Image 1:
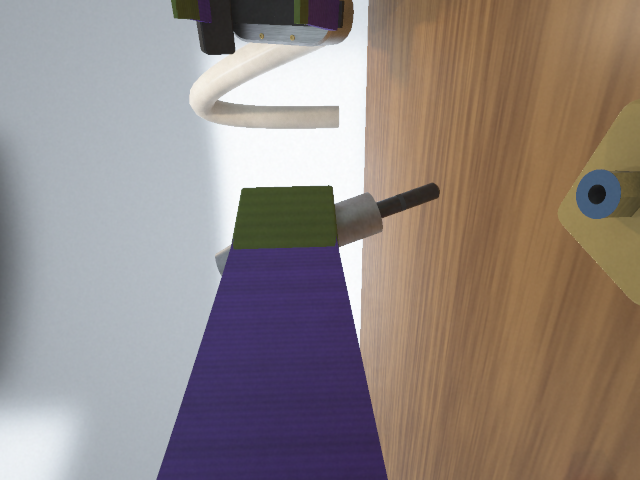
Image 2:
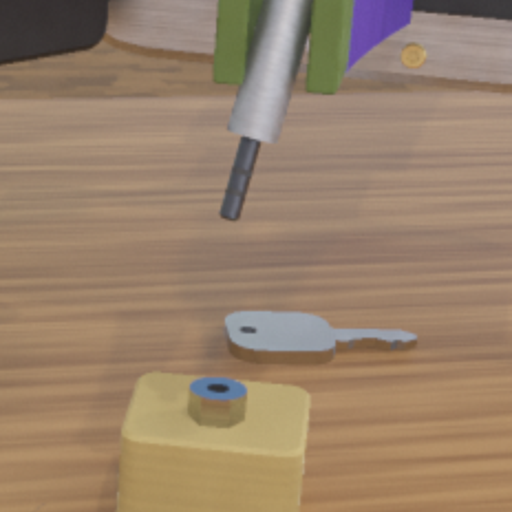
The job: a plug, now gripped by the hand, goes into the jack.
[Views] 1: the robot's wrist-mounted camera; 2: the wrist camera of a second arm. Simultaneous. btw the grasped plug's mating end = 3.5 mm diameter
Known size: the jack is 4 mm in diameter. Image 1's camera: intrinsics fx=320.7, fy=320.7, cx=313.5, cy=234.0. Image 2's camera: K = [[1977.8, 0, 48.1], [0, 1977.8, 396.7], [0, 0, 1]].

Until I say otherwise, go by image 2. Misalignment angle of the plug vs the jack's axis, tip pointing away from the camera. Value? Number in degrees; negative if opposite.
-13.1
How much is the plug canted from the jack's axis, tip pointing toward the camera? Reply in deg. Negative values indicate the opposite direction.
13.1
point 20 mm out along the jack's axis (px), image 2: (227,279)
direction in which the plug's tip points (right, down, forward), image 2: [-0.26, 0.95, 0.20]
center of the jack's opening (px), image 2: (218,388)
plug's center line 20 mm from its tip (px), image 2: (262,101)
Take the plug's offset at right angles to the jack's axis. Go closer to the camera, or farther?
Farther.
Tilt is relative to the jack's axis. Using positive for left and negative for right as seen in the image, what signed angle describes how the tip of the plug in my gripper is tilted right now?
11.4°
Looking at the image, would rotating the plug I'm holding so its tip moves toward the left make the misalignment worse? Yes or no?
Yes
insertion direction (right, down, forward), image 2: [-0.04, 0.92, 0.40]
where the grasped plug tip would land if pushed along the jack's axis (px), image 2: (214,395)
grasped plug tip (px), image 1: (436,189)
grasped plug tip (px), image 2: (228,219)
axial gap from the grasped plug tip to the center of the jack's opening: 31.7 mm
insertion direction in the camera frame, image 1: [1.00, -0.04, 0.02]
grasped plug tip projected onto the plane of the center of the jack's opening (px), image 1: (587,183)
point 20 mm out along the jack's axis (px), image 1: (499,198)
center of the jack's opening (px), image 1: (596,194)
